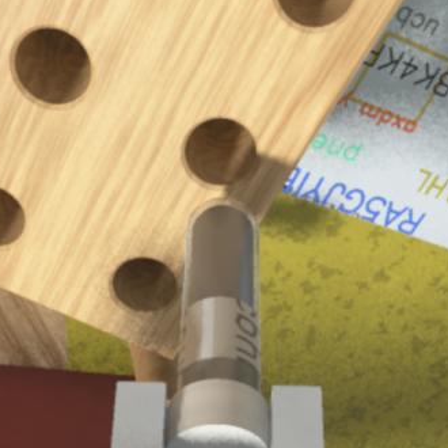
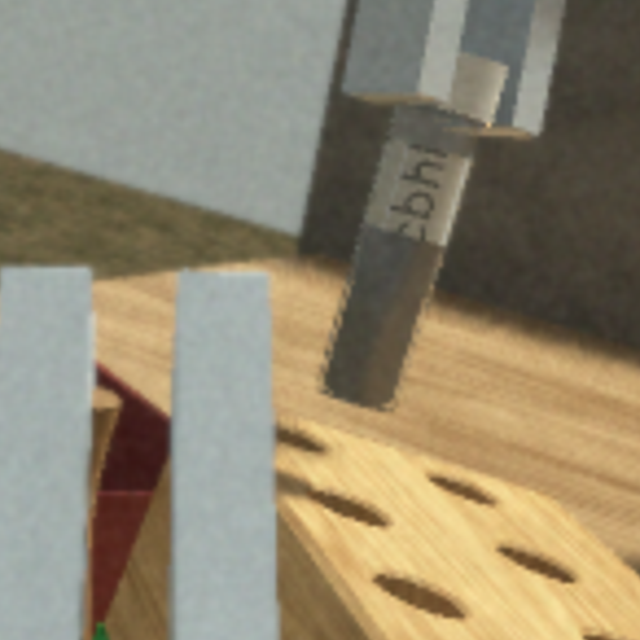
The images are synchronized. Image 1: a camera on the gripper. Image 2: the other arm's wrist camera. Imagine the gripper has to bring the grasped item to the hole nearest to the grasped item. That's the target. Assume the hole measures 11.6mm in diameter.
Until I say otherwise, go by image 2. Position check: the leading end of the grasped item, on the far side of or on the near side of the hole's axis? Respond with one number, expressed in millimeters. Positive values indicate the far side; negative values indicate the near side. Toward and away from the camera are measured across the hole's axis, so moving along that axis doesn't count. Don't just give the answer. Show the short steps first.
Image 2: leading end at [354, 401], hole at [348, 505]
Image 1: leading end at [222, 224], hole at [220, 154]
Let g be the gap along the axis, d the offset away from image 2's camera, and s the offset to the right in image 2
s ≈ -4.3 mm
In image 2 it looks 12.9 mm out along the axis: 0.97 g + 0.24 d = 12.9
In image 1 it looks 0.6 mm across the axis (right is positive): -0.77 d - 0.64 s = 0.6
Solving: g = 12.6 mm, d = 2.8 mm
So: 2.8
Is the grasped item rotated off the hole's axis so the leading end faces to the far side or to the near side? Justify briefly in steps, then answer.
If it were straight, the grasped item would be seen about 79° from end-on
It's seen about 84° from end-on
Its back end leans 84 - 79 = 5° to the far side, so its leading end points to the near side
So: near side
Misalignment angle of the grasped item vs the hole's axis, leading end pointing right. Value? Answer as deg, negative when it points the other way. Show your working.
Leading end at [354, 401]
30 mm back along its center line: [420, 178]
If it were straight, that would be at [442, 185]
The difference has a component of 23.5 px left
At about 7.88 px/mm, that's 23.5 / 7.88 = 3.0 mm
Its back end leans asin(3.0 / 30) = 6° that way, so its leading end points right
So: 6
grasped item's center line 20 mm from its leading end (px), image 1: [220, 314]
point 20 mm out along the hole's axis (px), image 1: [219, 219]
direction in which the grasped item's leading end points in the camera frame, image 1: [0.02, -0.78, 0.62]
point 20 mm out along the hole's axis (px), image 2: [406, 365]
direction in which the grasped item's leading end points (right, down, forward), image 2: [-0.27, 0.95, 0.14]
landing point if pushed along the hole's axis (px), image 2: [319, 487]
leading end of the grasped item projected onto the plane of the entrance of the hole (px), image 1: [223, 184]
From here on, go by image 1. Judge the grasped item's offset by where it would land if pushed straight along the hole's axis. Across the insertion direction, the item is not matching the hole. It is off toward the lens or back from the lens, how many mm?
Back from the lens, 5.1 mm.
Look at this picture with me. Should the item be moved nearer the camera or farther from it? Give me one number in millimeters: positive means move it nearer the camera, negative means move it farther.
+5.1 mm
